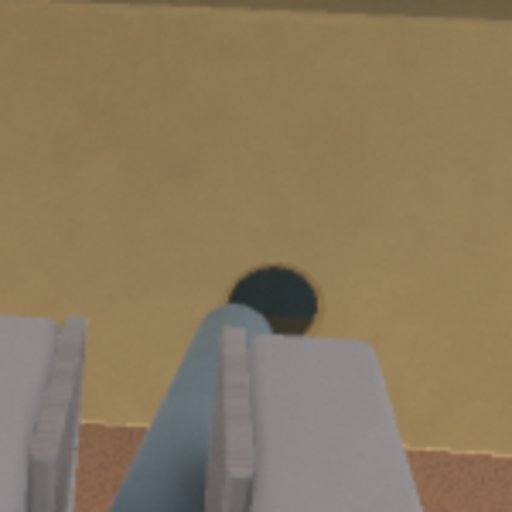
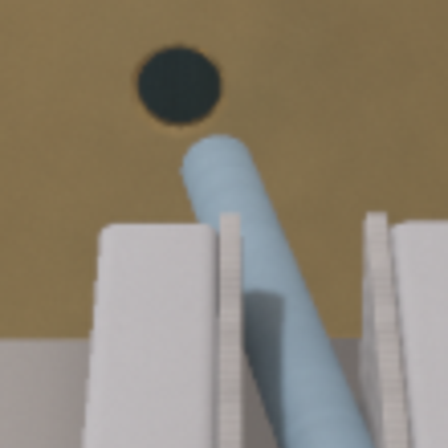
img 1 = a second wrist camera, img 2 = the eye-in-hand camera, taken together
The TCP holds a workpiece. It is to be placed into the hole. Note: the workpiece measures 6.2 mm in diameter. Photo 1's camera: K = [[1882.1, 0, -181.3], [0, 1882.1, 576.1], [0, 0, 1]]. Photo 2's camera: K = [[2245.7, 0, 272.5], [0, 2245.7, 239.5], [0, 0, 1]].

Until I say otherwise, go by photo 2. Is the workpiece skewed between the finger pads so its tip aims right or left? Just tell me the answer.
Left
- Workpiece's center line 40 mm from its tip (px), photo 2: [308, 401]
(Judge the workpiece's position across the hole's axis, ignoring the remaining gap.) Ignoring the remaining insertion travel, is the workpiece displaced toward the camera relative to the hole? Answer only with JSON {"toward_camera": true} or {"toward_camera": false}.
{"toward_camera": false}
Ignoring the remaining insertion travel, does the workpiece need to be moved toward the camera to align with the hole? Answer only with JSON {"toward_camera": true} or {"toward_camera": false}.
{"toward_camera": true}
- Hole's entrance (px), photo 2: [179, 90]
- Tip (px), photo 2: [217, 168]
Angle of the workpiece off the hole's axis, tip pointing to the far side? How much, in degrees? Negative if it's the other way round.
0
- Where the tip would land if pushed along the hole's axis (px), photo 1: [234, 282]
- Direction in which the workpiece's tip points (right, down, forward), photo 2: [-0.18, -0.44, 0.88]
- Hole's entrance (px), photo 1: [272, 311]
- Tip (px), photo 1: [234, 339]
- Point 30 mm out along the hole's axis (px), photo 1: [277, 472]
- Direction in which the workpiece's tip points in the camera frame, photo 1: [0.35, -0.49, 0.80]
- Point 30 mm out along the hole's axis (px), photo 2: [171, 234]
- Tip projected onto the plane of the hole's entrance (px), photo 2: [218, 115]
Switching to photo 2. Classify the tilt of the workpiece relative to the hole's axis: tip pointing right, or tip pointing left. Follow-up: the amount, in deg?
Left, 10°
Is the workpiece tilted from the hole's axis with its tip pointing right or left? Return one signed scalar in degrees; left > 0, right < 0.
+10
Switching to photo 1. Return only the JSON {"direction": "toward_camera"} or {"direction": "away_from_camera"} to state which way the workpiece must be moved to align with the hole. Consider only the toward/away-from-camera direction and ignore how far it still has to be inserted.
{"direction": "away_from_camera"}
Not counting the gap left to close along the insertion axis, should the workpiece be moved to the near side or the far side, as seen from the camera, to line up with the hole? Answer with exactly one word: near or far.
far
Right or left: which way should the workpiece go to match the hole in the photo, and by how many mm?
Right, 3 mm
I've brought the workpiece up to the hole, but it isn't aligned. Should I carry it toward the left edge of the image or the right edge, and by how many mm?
The right edge, 3 mm
